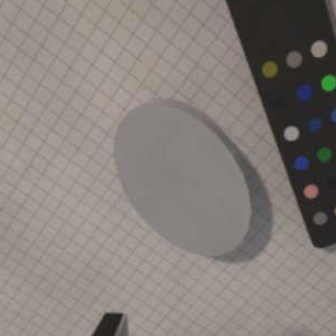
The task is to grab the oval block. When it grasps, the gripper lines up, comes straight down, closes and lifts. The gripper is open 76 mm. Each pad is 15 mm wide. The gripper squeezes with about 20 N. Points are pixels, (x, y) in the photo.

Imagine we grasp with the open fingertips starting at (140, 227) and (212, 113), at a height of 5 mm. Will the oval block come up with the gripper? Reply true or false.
true
